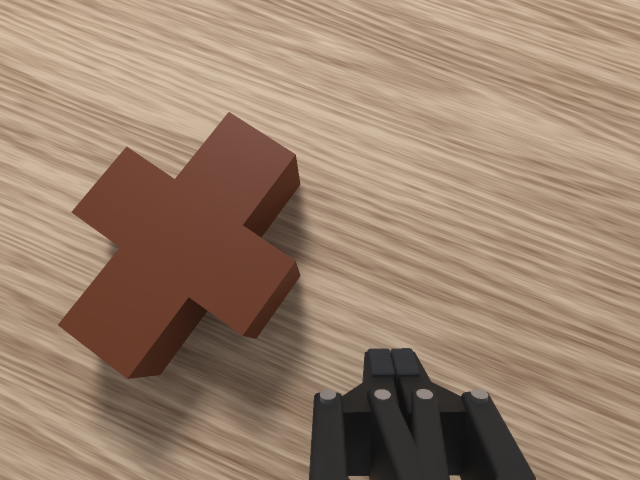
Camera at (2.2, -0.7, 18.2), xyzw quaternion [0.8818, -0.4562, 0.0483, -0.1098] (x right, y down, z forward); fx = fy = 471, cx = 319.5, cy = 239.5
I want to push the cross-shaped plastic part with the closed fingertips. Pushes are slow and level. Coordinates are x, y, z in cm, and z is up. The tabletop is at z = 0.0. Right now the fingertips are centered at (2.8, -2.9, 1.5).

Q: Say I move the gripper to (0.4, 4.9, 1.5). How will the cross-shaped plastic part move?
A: It slides, and turns clockwise by about 35° (seen from above).

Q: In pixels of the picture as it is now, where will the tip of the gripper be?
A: (169, 303)

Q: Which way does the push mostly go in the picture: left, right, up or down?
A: left

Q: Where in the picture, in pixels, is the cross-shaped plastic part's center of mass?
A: (193, 246)

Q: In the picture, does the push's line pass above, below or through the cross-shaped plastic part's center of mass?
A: Below it
